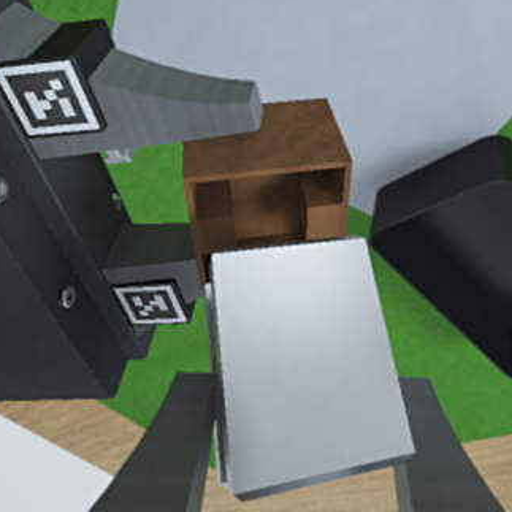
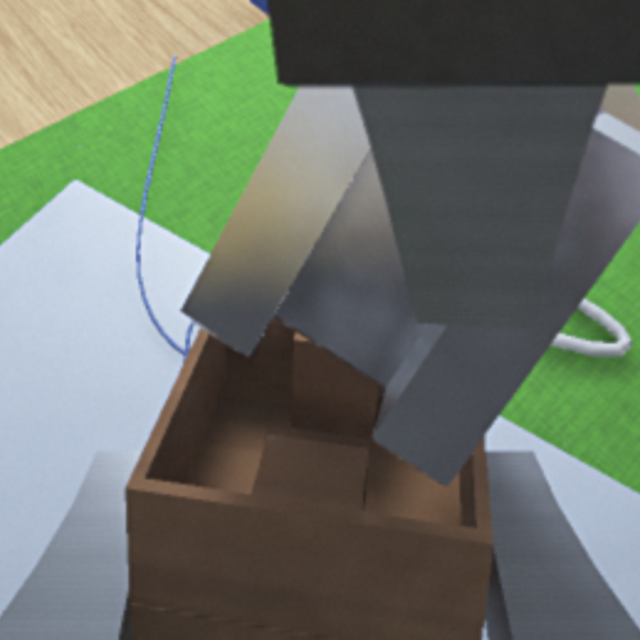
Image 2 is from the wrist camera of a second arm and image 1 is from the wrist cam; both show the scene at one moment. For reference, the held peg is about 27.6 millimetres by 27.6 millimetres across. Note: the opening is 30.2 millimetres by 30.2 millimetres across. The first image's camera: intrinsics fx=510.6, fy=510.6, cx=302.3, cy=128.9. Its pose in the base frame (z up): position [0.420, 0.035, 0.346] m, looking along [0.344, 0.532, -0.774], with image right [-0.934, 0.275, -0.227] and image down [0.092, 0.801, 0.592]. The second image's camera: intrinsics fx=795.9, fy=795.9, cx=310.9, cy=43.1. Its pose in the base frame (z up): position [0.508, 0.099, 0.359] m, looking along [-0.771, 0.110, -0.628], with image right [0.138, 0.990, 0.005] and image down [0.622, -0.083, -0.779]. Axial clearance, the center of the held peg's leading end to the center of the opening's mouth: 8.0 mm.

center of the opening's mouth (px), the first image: (271, 229)
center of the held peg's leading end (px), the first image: (276, 261)
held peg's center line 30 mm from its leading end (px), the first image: (302, 435)
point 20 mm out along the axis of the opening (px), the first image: (285, 310)
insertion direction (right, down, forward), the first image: [-0.18, -0.57, 0.80]
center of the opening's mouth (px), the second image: (327, 389)
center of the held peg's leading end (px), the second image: (339, 325)
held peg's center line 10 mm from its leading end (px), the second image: (384, 252)
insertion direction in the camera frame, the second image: [-0.03, 0.96, 0.27]
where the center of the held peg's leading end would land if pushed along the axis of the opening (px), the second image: (336, 390)
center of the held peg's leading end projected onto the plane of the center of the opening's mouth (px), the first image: (271, 232)

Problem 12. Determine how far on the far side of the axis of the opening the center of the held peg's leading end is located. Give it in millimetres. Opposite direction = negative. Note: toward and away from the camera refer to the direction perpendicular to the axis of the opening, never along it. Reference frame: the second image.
-0.1

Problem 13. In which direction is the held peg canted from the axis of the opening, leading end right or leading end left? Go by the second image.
left

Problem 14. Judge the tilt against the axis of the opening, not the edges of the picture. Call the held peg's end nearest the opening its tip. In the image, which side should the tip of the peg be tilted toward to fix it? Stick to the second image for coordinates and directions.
Right

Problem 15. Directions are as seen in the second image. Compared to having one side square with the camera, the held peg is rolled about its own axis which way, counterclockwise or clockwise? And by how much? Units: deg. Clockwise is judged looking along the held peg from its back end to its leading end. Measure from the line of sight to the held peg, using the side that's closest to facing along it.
counterclockwise, 4°

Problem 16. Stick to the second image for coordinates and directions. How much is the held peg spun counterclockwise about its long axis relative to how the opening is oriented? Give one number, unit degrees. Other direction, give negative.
-8

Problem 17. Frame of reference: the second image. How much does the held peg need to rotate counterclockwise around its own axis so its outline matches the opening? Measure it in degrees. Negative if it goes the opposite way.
+8

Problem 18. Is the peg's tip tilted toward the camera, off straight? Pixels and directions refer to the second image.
No.

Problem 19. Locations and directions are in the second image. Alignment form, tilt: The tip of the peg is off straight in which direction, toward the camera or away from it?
The tip is off straight by 2° away from the camera.

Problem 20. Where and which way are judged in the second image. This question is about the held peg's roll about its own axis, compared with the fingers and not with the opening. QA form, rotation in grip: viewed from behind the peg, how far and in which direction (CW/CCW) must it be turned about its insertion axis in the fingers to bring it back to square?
13° CCW

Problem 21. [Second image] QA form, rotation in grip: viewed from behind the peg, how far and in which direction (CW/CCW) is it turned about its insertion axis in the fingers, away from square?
13° CW

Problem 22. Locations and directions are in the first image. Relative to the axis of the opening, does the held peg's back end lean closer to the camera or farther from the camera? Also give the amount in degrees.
farther, 25°

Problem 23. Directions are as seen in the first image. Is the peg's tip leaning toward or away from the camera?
It's leaning toward the camera.
